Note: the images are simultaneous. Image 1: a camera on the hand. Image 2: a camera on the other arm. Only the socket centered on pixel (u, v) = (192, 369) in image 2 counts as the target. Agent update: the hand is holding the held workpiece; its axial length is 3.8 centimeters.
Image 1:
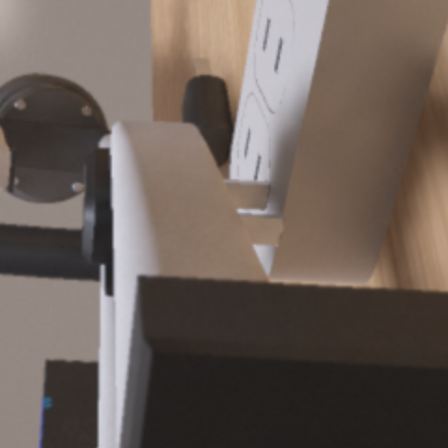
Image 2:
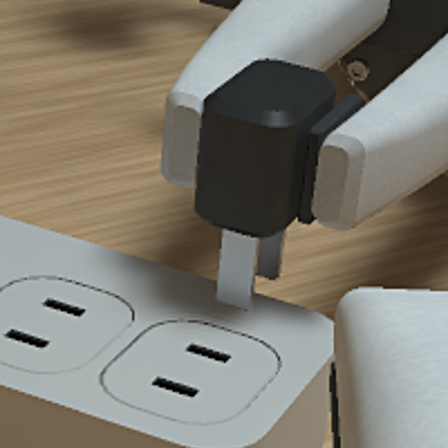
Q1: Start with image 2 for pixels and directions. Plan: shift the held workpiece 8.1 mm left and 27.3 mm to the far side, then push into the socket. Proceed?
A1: Not yet. That move goes the wrong way. Shift the held workpiece 8.1 mm left and 27.3 mm to the near side. Then push it straight in.
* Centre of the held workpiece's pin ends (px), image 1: (274, 212)
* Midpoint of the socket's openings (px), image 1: (252, 155)
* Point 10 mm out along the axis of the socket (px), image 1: (209, 153)
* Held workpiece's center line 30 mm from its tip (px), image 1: (125, 204)
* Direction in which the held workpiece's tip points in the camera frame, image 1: [1.00, 0.05, -0.02]
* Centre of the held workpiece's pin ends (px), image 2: (248, 290)
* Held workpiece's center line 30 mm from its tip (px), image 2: (266, 131)
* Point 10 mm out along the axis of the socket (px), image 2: (197, 316)
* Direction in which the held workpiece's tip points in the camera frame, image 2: [-0.09, 0.80, 0.59]
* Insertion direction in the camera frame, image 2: [-0.09, 0.80, 0.60]
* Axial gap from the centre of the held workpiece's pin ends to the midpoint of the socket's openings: 1.0 mm
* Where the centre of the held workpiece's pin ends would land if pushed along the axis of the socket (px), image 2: (247, 295)
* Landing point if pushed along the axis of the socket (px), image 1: (279, 213)

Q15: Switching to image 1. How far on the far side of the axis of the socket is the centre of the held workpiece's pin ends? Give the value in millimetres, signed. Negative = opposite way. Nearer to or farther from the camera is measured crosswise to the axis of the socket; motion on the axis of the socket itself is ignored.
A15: -25.8

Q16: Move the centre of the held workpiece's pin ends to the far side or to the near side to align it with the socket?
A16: Far side

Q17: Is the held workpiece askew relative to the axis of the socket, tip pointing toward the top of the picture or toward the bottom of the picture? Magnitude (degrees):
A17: 0°
